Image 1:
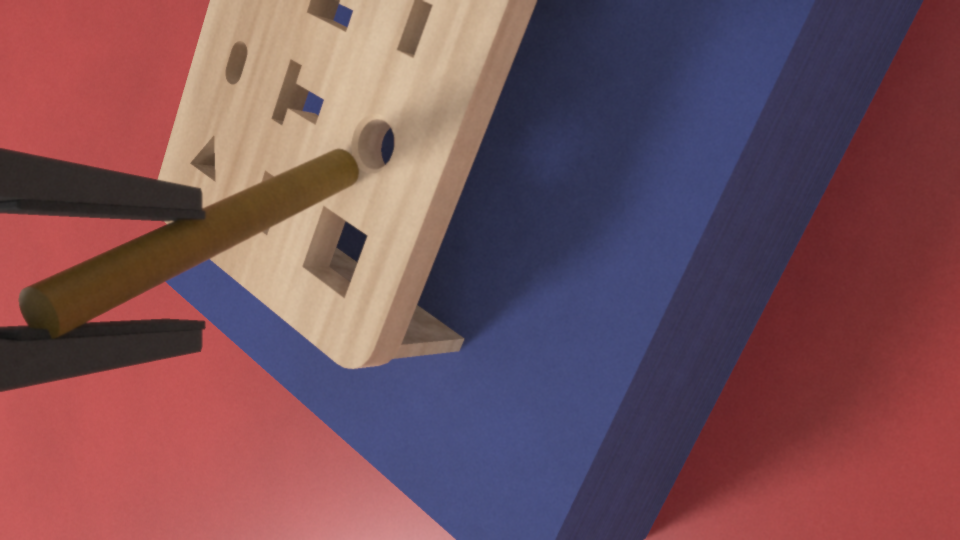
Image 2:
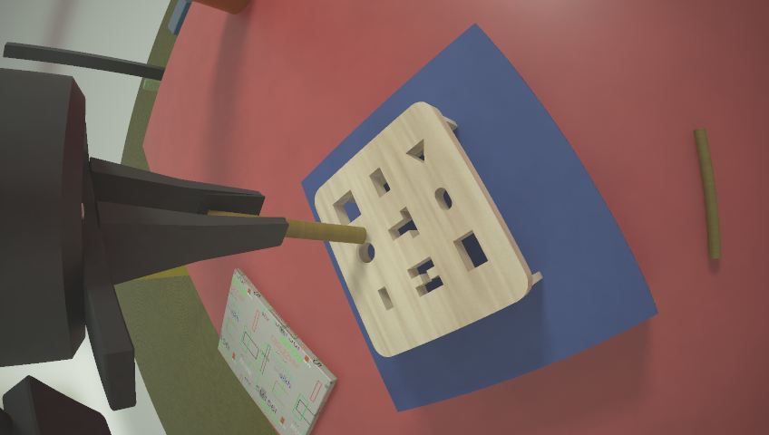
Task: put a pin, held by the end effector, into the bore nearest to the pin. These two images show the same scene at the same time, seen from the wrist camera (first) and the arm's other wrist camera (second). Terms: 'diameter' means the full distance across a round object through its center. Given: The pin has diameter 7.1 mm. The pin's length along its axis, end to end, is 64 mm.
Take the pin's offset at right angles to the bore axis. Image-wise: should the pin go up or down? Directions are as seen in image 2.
Down
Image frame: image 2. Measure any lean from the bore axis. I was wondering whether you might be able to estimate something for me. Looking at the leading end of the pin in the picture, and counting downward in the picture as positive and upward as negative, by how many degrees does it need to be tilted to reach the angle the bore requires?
-9°
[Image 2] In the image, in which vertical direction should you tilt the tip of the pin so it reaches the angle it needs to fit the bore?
Up
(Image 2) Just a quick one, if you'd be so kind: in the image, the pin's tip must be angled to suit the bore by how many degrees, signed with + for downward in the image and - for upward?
-9°
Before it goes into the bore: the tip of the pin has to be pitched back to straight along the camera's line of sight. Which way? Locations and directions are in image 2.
Away from the lens
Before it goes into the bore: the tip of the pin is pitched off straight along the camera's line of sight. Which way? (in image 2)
Toward the lens
